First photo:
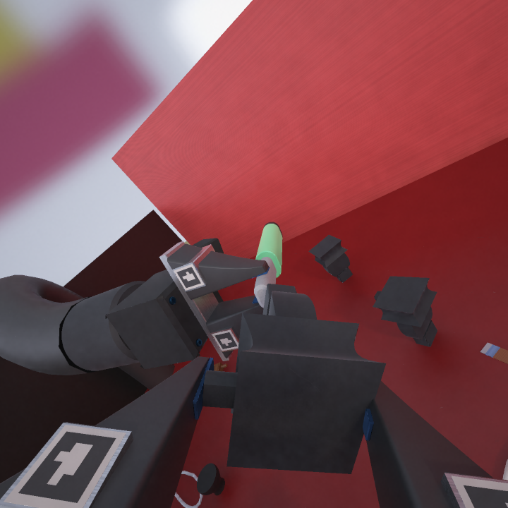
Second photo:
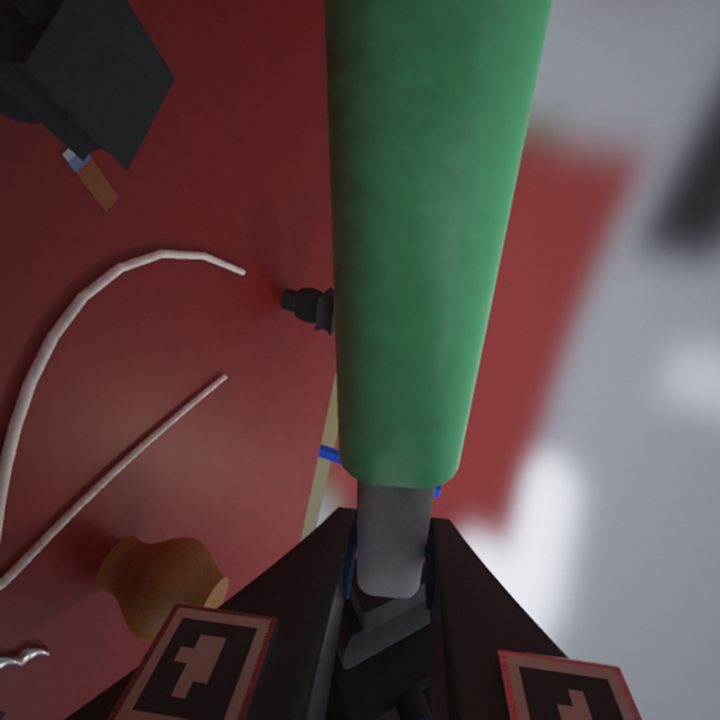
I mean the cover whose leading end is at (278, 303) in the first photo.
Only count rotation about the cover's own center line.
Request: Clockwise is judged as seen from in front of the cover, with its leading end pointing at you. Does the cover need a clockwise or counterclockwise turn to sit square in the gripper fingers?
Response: clockwise
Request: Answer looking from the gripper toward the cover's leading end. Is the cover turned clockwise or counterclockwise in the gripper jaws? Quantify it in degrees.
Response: clockwise, 6°
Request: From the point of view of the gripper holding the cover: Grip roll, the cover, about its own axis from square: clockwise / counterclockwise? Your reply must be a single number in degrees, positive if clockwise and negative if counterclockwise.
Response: +6
